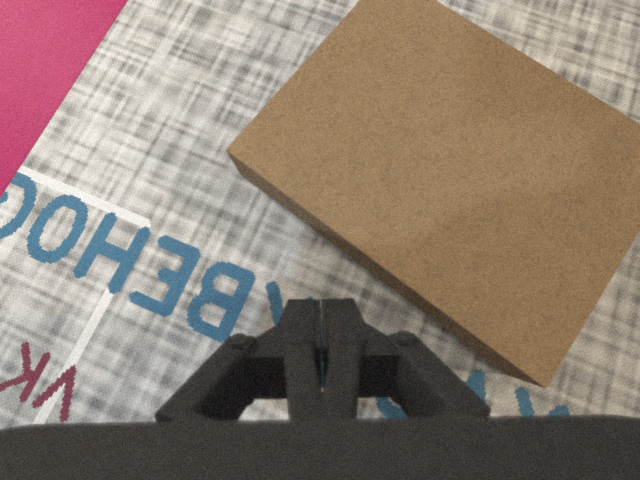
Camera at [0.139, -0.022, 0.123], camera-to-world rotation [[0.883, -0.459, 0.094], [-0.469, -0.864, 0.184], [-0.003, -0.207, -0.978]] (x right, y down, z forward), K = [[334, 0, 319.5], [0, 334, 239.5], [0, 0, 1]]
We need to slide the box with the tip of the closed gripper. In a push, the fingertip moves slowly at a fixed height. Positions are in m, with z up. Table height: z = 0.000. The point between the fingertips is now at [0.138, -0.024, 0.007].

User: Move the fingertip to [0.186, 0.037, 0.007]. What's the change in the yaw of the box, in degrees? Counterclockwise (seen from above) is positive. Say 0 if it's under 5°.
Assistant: -30
